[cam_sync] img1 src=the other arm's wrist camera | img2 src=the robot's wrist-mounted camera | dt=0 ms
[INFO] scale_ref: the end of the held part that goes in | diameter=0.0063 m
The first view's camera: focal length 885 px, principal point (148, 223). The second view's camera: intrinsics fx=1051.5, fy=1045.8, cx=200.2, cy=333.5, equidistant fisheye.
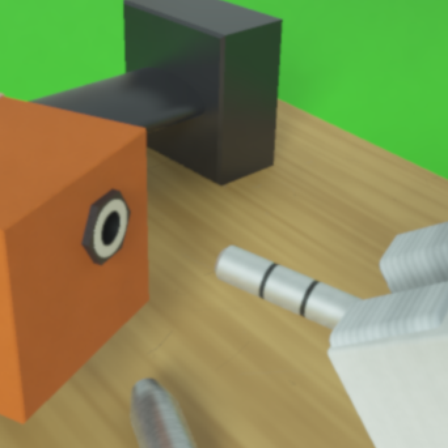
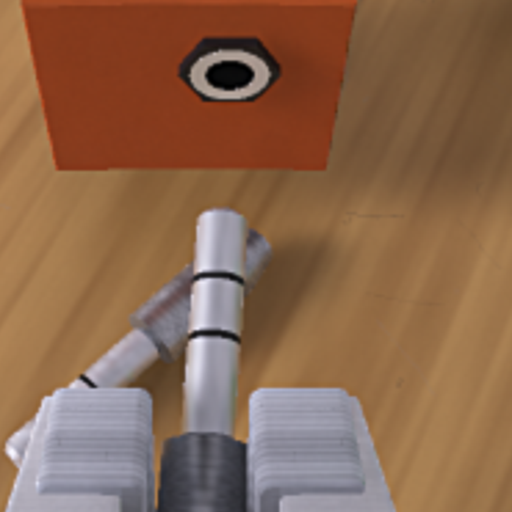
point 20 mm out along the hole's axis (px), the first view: (207, 256)
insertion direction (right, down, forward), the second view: [0.00, -0.91, 0.41]
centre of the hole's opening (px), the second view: (229, 75)
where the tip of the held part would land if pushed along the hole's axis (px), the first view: (107, 227)
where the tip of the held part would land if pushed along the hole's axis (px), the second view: (221, 71)
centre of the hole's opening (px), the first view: (110, 228)
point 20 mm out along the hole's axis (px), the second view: (232, 196)
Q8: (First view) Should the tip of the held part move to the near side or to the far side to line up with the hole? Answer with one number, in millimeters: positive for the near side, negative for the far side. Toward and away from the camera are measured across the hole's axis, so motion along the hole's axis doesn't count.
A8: -1.5
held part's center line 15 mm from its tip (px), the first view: (300, 294)
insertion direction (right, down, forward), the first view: [-0.86, -0.24, 0.45]
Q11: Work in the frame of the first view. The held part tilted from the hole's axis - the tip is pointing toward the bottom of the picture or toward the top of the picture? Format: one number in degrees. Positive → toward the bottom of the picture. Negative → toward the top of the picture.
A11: -7
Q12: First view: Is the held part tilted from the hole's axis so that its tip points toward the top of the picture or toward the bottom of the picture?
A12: up
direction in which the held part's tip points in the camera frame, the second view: [0.07, -0.94, 0.33]
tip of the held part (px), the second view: (223, 215)
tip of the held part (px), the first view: (221, 260)
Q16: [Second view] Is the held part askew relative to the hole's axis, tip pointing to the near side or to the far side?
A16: near side
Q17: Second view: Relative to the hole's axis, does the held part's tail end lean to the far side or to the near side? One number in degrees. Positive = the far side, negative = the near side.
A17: 5
